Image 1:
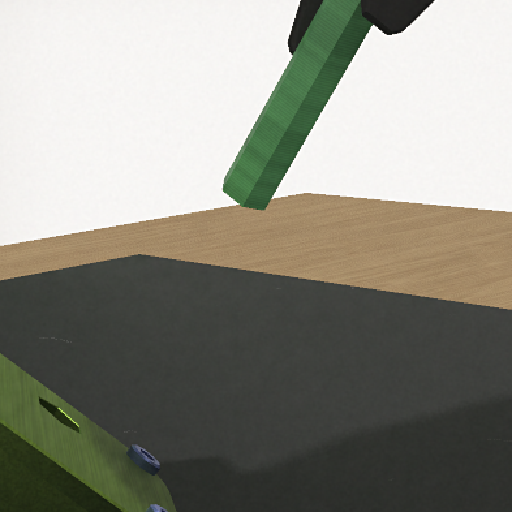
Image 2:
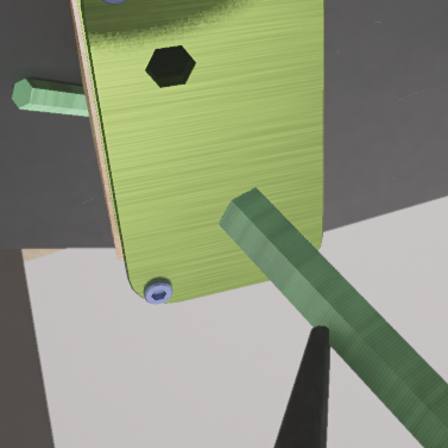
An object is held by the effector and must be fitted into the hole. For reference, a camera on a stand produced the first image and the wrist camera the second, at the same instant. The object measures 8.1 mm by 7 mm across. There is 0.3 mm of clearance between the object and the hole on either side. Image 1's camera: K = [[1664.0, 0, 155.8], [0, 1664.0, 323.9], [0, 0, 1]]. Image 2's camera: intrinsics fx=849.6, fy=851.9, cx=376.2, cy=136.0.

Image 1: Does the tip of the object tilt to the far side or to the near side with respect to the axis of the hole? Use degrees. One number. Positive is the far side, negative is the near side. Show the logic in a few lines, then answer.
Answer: If it were straight, the object would be seen about 90° from end-on
It's seen about 65° from end-on
Its back end leans 90 - 65 = 25° to the near side, so its tip points to the far side
Answer: 25
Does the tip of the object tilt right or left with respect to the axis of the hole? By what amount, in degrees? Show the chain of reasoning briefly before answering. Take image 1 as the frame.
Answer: Tip at (243, 195)
30 mm back along its center line: (341, 23)
If it were straight, that would be at (372, 33)
The difference has a component of 29.2 px left
At about 7.04 px/mm, that's 29.2 / 7.04 = 4.1 mm
Its back end leans asin(4.1 / 30) = 8° that way, so its tip points right
Answer: 8° right
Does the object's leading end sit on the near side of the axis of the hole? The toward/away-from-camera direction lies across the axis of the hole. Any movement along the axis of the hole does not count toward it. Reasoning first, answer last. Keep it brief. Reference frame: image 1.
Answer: Image 1: tip at (243, 195), hole at (59, 415)
Image 2: tip at (241, 209), hole at (170, 66)
Let g be the gap along the axis, d the offset away from image 1's camera, and s the offset to the right in image 1
s ≈ 1.1 mm
In image 1 it looks 42.1 mm out along the axis: 0.98 g + 0.17 d = 42.1
In image 2 it looks 2.1 mm across the axis (right is positive): -0.92 d + 0.4 s = 2.1
Solving: g = 43.3 mm, d = -1.8 mm
Answer: Yes
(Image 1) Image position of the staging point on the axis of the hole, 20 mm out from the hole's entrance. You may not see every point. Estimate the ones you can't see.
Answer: (141, 311)
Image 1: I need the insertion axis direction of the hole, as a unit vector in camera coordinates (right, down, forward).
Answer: [-0.62, 0.78, 0.10]
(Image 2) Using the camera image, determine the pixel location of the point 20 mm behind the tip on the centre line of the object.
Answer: (336, 309)
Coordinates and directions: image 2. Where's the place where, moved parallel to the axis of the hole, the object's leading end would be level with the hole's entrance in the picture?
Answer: (182, 61)
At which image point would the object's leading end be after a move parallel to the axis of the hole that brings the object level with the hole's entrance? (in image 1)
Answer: (64, 421)
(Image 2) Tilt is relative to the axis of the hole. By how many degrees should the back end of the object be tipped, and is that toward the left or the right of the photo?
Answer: 19°, toward the left.
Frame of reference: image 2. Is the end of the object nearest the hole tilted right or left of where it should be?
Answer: left
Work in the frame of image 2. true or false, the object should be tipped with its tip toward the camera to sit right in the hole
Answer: false
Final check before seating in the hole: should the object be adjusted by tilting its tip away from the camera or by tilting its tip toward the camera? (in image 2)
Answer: It should be adjusted by tilting its tip 18° away from the camera.
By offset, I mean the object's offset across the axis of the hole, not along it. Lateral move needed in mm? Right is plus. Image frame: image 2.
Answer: -2.2 mm
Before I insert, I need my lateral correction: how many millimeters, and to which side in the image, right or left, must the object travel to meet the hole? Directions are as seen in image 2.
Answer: 2.2 mm, left
